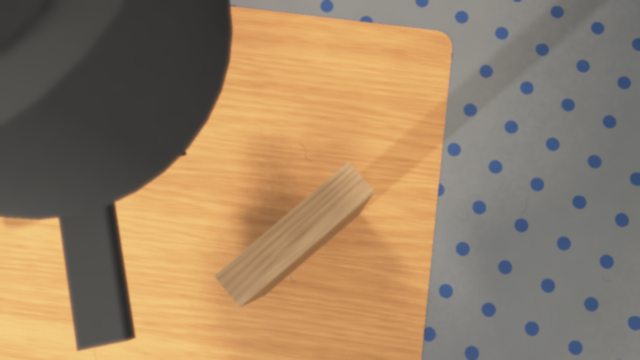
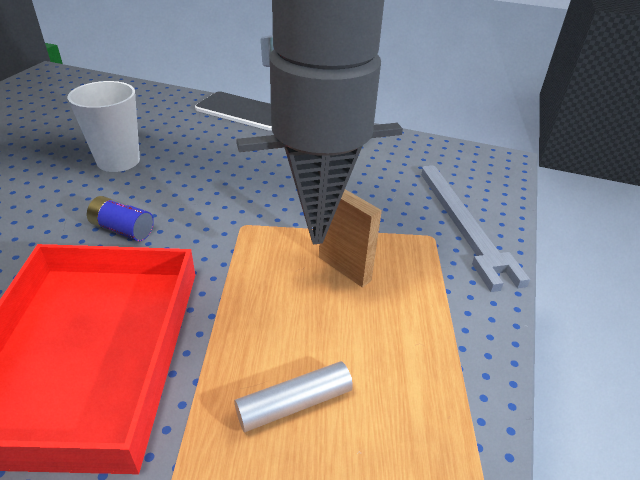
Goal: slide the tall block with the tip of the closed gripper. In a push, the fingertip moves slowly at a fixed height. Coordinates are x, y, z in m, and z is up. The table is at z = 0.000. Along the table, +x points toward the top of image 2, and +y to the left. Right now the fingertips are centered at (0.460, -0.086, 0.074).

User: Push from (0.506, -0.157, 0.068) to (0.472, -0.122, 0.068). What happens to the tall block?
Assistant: It starts to tip over.
